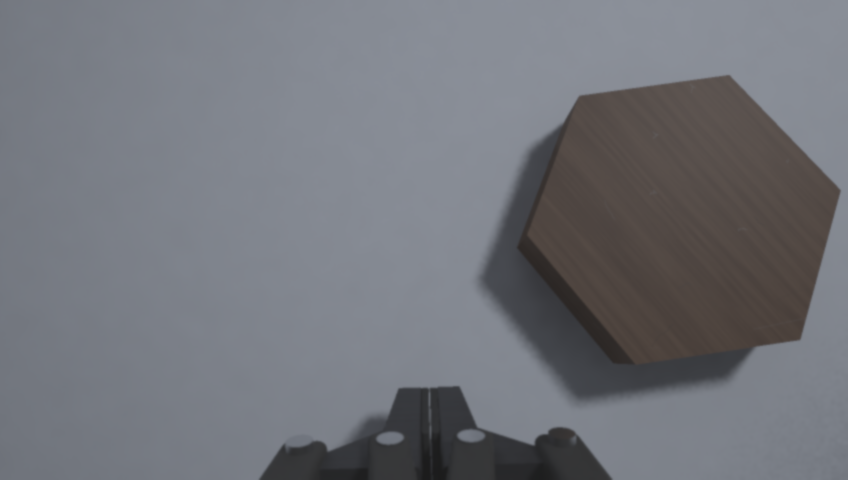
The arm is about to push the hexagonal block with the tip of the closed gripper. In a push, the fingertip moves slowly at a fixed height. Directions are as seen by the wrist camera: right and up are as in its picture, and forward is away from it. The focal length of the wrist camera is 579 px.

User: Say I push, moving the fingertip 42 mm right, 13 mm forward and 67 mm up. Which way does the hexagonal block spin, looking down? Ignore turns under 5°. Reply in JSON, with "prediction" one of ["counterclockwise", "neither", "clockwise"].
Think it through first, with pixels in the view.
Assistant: The push goes from (430, 422) to (602, 131).
In the view, it goes mostly up.
The center of mass is at (670, 220).
The push's line passes left of the center of mass.
Pushing up, left of the center of mass, turns it clockwise.
Answer: {"prediction": "clockwise"}
